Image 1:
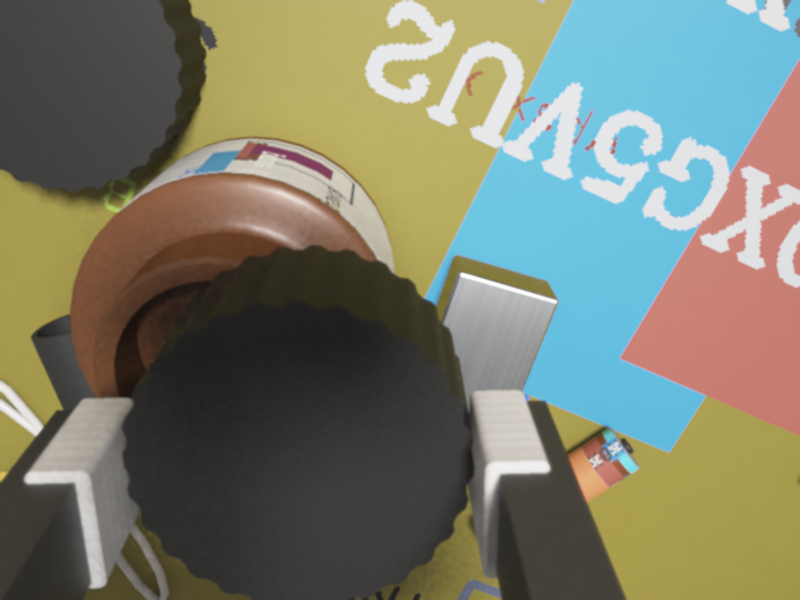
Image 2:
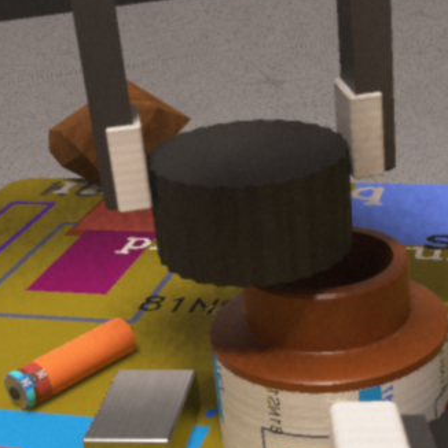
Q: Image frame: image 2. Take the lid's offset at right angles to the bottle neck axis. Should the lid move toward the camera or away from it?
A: away
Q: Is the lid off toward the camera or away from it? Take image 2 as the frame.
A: toward
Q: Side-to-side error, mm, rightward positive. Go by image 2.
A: -19 mm
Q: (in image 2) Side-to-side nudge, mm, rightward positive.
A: 19 mm
